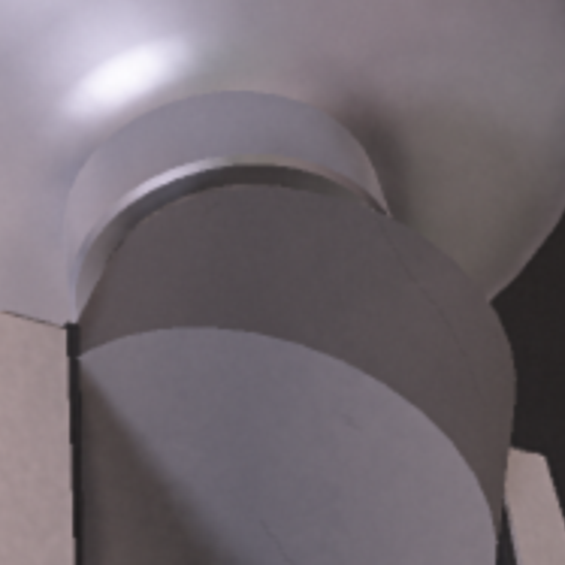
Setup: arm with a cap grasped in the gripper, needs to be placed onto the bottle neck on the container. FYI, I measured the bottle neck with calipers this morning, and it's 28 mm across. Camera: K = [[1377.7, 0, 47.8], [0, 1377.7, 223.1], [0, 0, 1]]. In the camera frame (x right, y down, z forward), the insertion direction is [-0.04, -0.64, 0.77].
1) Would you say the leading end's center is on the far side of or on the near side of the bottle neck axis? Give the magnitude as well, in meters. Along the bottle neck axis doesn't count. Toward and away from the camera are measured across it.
Near side, 0.004 m

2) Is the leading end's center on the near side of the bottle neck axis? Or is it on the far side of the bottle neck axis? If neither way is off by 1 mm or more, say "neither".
Near side

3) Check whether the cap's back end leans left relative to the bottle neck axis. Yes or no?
Yes

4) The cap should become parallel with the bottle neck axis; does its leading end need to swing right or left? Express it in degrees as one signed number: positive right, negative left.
-20.1

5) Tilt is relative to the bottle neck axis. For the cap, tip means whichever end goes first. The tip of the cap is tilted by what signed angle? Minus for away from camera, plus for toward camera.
-9.1°

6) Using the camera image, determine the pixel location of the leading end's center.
(293, 364)

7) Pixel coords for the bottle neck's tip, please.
(235, 292)

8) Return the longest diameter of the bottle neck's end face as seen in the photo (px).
323 px

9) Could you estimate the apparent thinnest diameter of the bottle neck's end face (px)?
234 px

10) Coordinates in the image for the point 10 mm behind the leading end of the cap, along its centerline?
(264, 456)

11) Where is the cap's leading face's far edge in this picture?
(315, 517)

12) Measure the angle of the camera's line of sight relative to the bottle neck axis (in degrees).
43.3 deg

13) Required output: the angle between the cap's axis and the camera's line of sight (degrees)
41.5 deg

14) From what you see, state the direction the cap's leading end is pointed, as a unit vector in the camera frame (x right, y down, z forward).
[0.34, -0.55, 0.76]

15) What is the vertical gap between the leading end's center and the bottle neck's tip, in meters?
0.013 m

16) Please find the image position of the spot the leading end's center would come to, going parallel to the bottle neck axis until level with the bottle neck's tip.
(265, 252)
